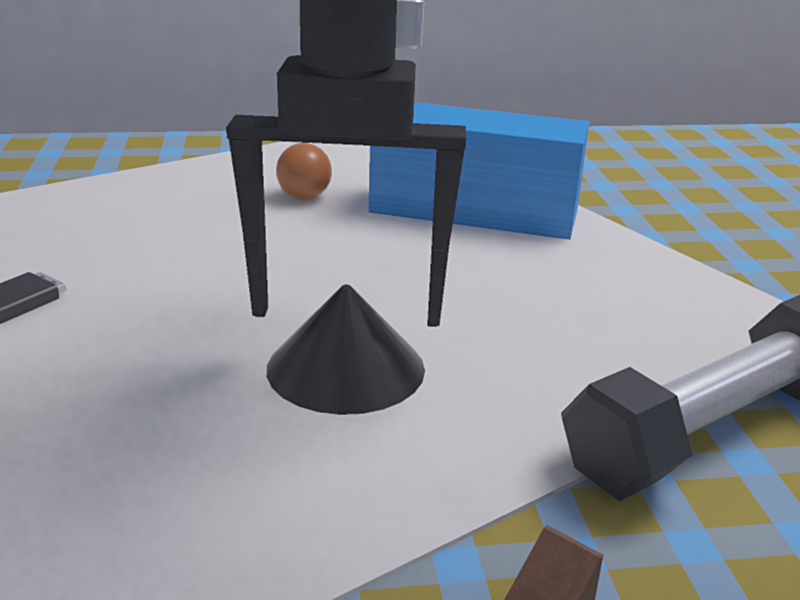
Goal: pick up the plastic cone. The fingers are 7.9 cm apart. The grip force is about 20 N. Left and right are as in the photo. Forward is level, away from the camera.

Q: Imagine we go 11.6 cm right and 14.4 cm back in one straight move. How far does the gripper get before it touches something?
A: About 8.5 cm
